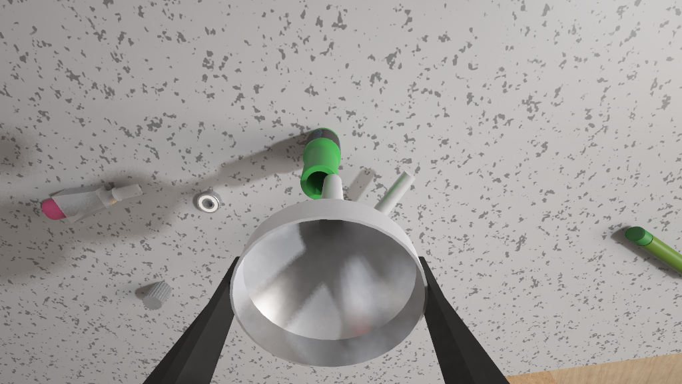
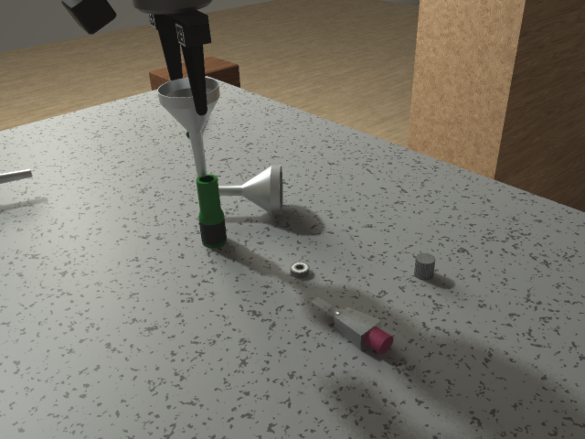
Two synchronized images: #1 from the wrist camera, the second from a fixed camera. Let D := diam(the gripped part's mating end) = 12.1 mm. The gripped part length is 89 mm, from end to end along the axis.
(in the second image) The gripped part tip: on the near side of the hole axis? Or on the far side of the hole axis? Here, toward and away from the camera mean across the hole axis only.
Far side
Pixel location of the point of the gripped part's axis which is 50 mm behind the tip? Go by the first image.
(331, 230)
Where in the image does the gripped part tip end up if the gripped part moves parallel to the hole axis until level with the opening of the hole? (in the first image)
(332, 180)
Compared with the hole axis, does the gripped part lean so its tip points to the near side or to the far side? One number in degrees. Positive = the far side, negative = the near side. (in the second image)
1
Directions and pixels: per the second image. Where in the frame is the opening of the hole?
(206, 178)
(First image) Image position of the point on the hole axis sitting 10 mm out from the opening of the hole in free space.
(318, 191)
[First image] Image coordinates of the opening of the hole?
(319, 183)
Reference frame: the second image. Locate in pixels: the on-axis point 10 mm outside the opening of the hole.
(205, 169)
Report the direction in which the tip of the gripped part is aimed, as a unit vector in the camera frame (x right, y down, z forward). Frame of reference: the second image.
[0.05, 0.84, 0.54]
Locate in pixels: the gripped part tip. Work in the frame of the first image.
(332, 182)
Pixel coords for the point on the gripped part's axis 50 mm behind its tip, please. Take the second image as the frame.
(194, 127)
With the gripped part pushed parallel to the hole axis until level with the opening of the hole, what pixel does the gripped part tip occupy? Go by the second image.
(202, 176)
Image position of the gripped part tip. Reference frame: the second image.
(202, 174)
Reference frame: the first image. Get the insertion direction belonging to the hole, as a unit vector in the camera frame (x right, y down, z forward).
[-0.01, -0.45, 0.89]
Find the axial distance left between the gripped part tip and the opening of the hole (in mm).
1.8 mm
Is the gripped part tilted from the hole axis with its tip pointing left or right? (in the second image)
Right
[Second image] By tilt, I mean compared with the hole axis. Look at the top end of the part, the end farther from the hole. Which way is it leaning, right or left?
Left
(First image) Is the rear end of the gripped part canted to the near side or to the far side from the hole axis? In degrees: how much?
Near side, 2°
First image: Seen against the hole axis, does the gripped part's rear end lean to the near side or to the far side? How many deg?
Near side, 2°
